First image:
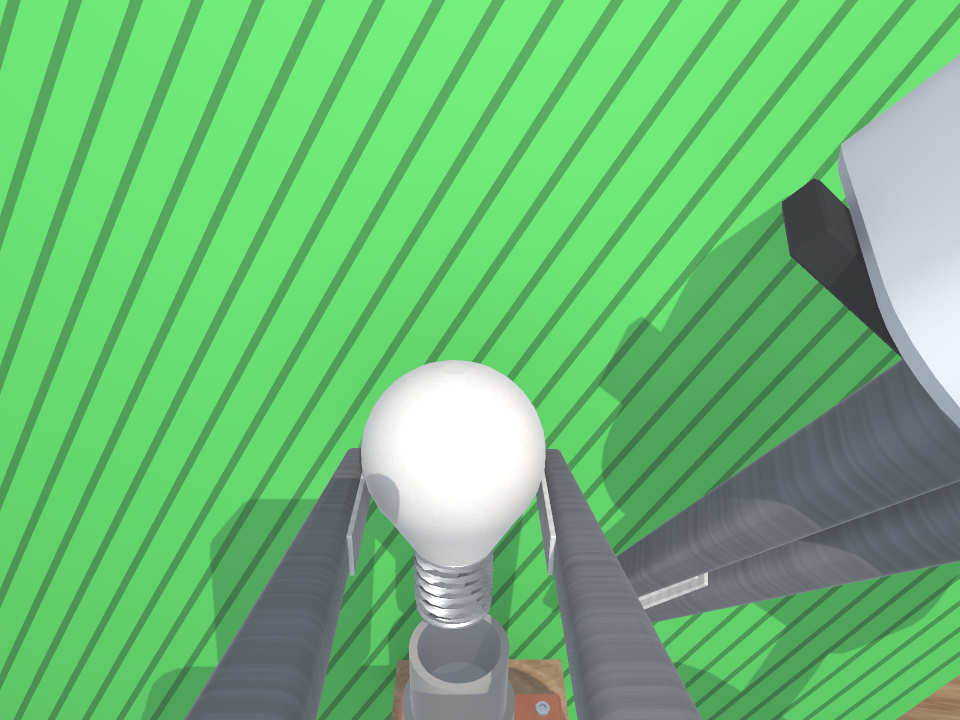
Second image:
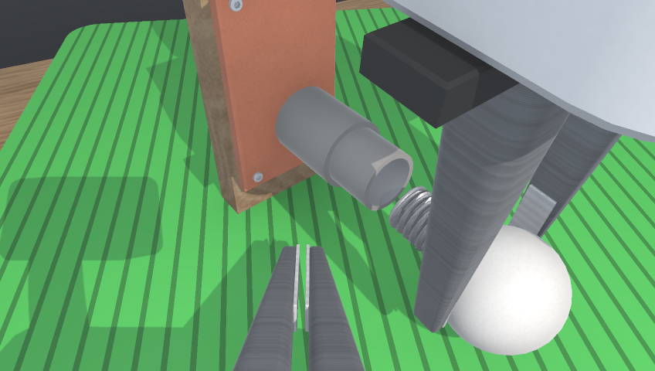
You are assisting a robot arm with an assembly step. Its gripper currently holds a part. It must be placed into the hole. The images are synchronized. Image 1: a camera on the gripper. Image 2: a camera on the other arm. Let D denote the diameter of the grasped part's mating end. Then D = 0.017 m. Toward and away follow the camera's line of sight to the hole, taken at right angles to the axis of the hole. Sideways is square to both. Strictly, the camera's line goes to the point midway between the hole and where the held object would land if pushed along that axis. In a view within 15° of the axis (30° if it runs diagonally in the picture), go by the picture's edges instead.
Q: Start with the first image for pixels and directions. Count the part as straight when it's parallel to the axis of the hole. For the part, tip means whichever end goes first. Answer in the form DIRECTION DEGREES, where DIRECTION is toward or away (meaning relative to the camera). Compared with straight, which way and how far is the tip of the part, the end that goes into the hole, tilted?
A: toward 6

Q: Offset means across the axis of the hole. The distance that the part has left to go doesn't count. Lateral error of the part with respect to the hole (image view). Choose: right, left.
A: Left

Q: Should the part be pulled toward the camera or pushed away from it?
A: pulled

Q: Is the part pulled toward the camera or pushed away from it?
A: pushed

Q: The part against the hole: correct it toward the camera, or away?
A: toward the camera
